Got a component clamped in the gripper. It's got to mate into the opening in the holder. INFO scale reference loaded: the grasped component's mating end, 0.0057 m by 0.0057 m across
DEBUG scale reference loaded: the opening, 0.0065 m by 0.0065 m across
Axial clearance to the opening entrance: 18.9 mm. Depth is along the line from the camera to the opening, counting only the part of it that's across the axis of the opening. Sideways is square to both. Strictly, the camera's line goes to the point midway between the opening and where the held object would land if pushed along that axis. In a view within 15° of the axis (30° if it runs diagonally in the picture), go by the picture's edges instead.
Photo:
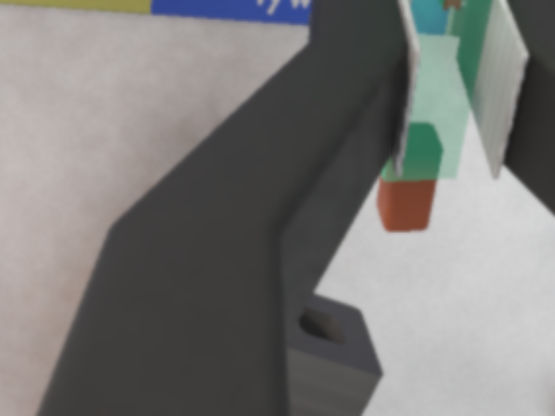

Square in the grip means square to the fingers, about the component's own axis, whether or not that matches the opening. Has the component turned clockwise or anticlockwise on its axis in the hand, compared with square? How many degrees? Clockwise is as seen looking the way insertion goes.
6.1° anticlockwise

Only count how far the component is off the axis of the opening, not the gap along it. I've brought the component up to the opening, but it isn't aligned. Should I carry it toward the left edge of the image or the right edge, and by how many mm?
The left edge, 3.0 mm

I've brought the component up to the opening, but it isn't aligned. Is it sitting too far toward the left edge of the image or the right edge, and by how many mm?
The right edge, 3.0 mm

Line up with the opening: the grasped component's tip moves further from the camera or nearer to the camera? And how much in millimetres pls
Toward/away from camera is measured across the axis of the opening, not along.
1.2 mm further

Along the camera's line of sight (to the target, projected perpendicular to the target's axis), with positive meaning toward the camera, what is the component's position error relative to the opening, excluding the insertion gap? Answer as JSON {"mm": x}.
{"mm": 1.2}

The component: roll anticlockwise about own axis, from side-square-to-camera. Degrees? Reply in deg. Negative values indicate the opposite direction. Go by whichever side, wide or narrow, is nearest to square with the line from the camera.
20.6

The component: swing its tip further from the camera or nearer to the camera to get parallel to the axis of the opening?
Nearer

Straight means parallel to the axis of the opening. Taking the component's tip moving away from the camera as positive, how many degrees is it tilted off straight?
24.6°

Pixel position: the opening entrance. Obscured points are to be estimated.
(320, 324)

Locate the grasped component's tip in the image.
(401, 215)

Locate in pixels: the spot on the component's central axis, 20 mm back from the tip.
(423, 87)

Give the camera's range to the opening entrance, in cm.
13.7 cm

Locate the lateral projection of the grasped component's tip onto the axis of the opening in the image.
(380, 201)

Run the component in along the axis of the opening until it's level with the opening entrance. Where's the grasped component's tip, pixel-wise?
(339, 340)
